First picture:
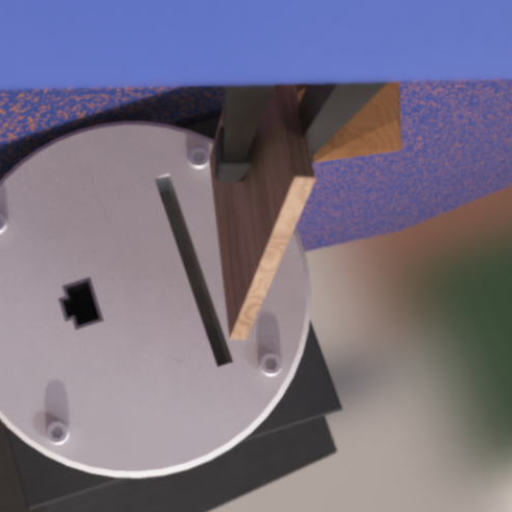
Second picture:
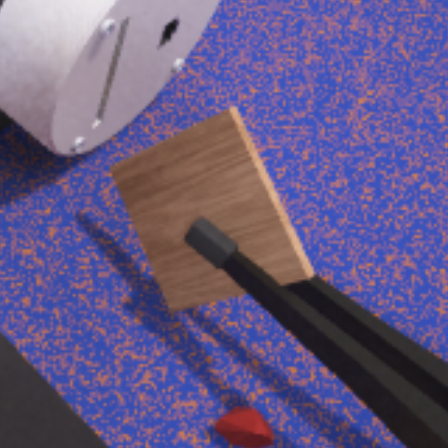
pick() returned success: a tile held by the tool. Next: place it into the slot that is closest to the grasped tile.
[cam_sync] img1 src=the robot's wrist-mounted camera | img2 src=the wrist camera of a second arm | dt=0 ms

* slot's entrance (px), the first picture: (192, 267)
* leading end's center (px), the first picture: (225, 242)
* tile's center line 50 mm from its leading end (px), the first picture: (273, 100)
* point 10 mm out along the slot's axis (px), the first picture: (193, 263)
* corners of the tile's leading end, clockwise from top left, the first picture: (209, 159), (223, 160), (245, 340), (229, 339)
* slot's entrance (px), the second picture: (110, 75)
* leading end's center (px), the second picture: (167, 138)
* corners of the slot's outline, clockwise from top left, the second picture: (121, 21), (130, 15), (101, 121), (93, 127)
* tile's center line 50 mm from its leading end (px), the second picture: (227, 272)
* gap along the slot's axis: 33.1 mm
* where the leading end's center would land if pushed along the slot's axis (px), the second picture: (96, 85)
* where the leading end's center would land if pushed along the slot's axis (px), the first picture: (218, 260)
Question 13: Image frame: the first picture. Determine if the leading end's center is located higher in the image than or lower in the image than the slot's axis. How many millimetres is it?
higher, 2.2 mm
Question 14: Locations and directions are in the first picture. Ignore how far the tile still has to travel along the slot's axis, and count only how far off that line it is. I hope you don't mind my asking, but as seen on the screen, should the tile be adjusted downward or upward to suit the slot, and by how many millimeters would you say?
Downward, 2.2 mm
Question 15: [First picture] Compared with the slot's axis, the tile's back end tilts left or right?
right
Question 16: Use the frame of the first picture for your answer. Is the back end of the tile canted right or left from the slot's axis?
right
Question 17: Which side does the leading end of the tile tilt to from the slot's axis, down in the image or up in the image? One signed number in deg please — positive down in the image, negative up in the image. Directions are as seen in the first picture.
28
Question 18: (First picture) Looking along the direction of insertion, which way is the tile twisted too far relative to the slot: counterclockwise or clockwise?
clockwise
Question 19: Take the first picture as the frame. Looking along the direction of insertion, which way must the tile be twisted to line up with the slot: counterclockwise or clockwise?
counterclockwise
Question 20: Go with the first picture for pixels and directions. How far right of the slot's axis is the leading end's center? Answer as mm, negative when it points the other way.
7.8
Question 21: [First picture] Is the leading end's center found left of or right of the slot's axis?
right
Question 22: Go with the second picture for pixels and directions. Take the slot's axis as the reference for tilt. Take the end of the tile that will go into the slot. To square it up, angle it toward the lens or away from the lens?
Away from the lens
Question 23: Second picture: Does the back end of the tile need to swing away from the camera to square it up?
No
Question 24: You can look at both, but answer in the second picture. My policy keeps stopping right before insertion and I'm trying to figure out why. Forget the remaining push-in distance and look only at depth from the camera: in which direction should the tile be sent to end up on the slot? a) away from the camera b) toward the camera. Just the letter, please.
a
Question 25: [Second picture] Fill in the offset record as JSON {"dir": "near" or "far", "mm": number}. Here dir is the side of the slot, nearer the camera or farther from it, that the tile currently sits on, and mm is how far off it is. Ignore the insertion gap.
{"dir": "near", "mm": 5.3}
